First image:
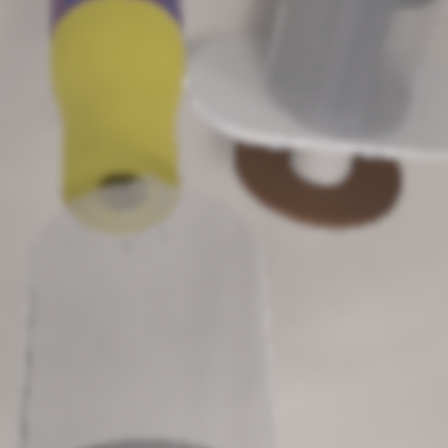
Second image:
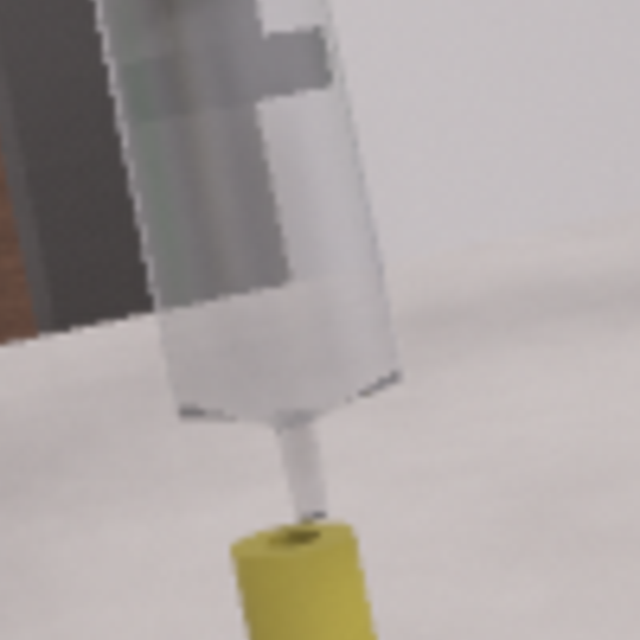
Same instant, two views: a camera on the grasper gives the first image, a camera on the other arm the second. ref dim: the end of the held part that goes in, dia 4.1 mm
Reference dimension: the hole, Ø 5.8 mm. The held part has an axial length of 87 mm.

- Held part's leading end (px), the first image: (146, 187)
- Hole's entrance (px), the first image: (121, 191)
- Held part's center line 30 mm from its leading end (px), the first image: (146, 407)
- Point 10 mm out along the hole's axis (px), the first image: (123, 256)
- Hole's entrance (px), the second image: (292, 539)
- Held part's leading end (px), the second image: (313, 517)
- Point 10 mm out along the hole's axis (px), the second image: (272, 442)
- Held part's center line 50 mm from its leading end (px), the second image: (215, 26)
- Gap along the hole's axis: 2.6 mm
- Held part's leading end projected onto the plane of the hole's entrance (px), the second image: (318, 542)
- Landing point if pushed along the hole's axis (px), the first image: (145, 171)
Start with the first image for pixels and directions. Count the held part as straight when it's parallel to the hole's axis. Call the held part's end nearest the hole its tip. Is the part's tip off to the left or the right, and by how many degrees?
The right, 1.7°
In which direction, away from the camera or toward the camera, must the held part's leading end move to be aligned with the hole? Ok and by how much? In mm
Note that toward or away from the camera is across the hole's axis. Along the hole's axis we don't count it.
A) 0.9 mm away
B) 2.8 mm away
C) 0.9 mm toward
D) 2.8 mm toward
B
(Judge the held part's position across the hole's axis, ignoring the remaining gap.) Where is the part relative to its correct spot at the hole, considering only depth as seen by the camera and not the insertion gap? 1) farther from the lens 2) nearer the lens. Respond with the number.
2
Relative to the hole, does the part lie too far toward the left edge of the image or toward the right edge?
It lies too far toward the right edge.
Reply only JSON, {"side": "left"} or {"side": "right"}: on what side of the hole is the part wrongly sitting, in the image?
{"side": "right"}
